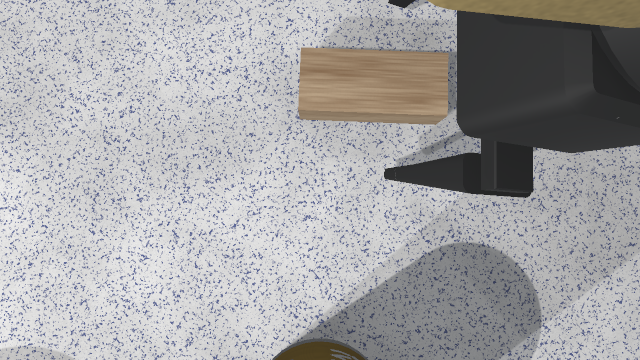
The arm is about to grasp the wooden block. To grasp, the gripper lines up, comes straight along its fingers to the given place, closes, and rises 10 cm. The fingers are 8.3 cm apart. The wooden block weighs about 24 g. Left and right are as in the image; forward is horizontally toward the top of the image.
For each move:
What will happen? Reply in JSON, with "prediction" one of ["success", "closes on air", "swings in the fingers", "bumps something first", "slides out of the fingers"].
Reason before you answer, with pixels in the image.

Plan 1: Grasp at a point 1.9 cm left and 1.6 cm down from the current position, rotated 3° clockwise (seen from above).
Open fingertips: (347, 173) and (359, 22)
Their height above the table: -0.3 cm
Way in: a finger hits the table at (371, 20).
Answer: {"prediction": "bumps something first"}
